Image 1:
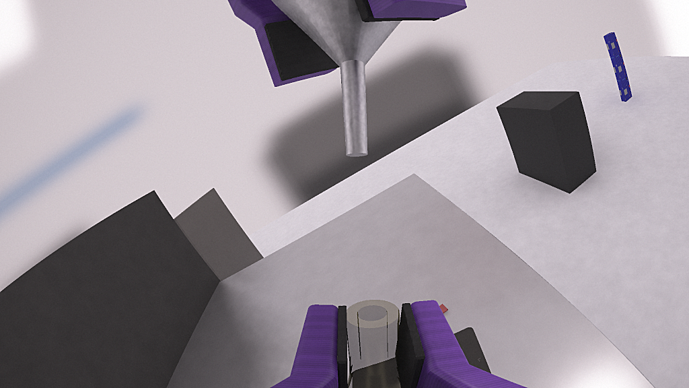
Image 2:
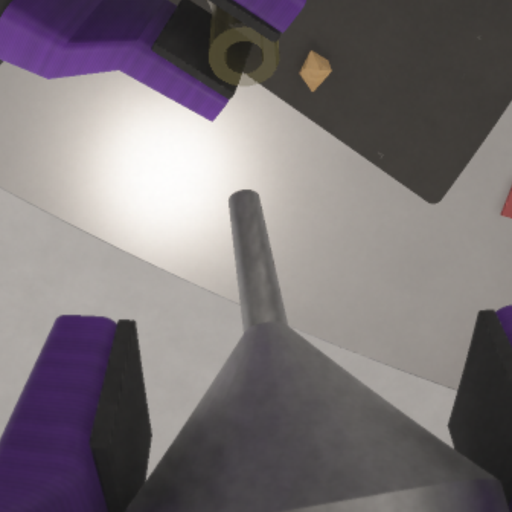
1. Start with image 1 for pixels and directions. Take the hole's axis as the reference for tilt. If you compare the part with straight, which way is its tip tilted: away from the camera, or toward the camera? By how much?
Toward the camera, 10 degrees

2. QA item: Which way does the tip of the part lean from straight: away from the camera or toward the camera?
The tip leans 10° toward the camera.

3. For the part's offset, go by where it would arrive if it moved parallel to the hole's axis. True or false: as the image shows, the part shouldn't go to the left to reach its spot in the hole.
True

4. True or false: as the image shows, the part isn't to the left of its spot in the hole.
False

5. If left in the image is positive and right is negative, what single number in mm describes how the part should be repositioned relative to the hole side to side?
-1.3 mm

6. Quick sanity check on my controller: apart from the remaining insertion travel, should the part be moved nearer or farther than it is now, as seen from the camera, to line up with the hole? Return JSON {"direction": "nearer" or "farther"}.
{"direction": "farther"}

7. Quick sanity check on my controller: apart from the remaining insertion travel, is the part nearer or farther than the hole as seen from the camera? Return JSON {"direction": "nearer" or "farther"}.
{"direction": "nearer"}

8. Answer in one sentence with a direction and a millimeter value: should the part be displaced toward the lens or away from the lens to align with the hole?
It should be displaced 1.0 mm away from the lens.

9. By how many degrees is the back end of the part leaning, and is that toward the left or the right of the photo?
2°, toward the right.

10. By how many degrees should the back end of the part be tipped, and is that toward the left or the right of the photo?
2°, toward the left.
